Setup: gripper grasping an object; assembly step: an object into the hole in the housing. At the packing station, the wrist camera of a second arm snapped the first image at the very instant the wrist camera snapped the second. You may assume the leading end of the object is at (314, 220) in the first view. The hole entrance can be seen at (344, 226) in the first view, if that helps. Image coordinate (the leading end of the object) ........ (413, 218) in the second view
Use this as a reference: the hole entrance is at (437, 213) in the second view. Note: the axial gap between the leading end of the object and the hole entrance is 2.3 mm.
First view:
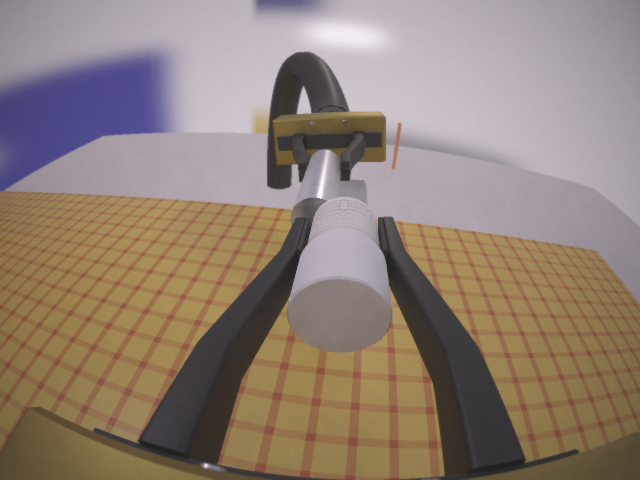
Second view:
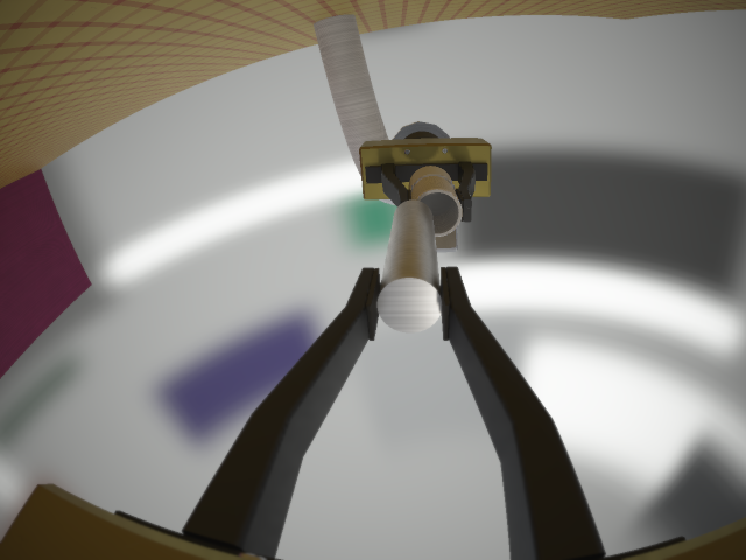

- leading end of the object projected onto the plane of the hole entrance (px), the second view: (413, 217)
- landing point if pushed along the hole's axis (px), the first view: (314, 222)
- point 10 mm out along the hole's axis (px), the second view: (438, 219)
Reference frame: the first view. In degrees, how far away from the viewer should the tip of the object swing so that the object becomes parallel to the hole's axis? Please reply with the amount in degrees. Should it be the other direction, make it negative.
1
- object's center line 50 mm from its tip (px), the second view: (412, 252)
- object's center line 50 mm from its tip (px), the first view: (320, 185)
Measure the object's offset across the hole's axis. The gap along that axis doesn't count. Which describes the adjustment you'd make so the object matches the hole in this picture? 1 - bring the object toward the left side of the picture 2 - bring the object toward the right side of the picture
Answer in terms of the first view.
2
